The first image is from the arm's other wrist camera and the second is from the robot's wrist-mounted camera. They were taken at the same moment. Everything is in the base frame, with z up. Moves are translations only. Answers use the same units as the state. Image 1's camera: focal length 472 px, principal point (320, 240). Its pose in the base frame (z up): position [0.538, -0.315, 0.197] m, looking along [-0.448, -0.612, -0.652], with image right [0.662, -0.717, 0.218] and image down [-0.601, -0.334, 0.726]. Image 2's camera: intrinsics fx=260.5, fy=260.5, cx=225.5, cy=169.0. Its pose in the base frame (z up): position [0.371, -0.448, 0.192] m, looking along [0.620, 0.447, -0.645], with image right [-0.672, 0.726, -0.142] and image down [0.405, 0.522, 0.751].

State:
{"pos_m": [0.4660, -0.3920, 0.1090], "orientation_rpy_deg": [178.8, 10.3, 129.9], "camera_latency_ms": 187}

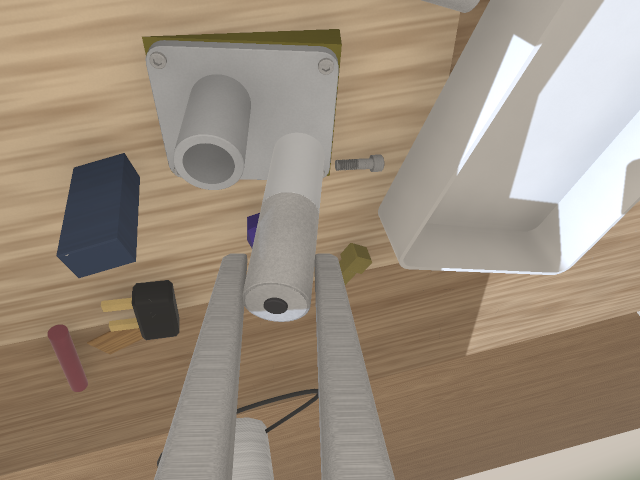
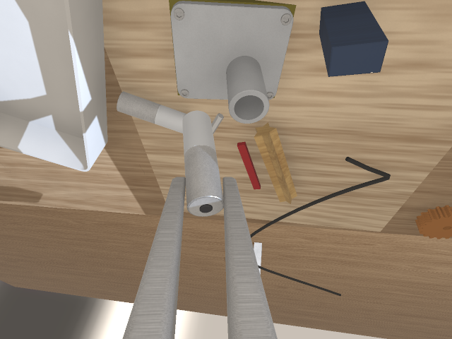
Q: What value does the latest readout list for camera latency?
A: 187 ms

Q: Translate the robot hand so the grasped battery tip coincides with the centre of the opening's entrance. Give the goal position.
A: [0.4388, -0.3728, 0.0992]
